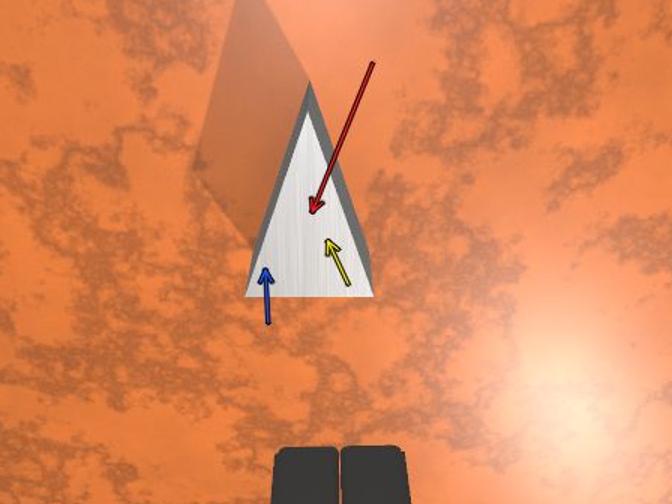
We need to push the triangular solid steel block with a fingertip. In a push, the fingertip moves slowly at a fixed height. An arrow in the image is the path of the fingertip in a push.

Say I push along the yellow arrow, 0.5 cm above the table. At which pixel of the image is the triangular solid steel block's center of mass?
[309, 219]

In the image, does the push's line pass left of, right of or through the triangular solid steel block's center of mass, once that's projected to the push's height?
Through it

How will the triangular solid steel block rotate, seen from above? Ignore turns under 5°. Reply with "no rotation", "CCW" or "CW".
no rotation
